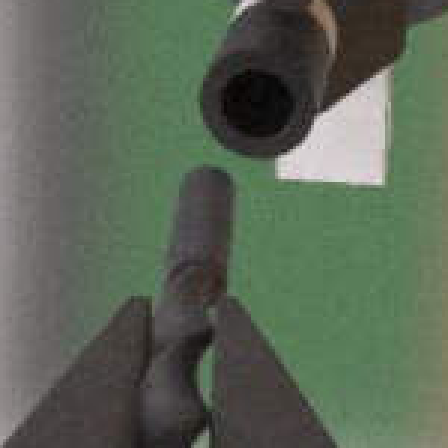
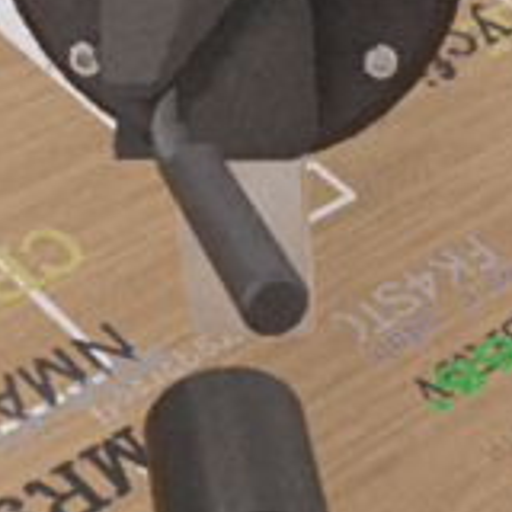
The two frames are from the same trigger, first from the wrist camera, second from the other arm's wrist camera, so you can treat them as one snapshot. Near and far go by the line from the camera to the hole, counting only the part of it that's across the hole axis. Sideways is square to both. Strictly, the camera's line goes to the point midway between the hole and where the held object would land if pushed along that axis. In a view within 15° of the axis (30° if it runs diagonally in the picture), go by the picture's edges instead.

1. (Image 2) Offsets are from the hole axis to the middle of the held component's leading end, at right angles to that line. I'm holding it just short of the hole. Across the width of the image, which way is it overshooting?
To the right.

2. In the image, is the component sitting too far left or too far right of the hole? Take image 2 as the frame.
Right

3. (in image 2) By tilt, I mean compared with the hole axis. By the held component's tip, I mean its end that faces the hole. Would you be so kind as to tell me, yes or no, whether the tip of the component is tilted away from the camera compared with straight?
No

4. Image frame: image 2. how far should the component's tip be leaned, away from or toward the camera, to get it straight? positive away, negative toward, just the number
+7°

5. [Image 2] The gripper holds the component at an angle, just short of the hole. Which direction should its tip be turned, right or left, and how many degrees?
Left, 10 degrees
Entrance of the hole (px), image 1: (257, 105)
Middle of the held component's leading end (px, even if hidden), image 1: (208, 190)
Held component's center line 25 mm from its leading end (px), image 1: (197, 266)
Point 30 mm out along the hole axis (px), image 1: (213, 220)
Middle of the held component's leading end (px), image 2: (277, 307)
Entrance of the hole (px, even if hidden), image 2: (224, 429)
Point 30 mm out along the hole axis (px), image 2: (185, 230)
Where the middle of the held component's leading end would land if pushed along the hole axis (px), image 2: (295, 383)
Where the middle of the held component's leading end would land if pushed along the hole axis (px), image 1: (223, 152)

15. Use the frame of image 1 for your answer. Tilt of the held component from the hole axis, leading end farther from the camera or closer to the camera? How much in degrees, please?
11° farther

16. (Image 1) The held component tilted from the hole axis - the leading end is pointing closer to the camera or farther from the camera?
Farther

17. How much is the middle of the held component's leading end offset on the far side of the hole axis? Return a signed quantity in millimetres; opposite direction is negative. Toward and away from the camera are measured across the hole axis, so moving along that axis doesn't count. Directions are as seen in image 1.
8

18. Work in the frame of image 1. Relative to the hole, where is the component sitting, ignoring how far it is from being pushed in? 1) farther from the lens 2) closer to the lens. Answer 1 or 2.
1
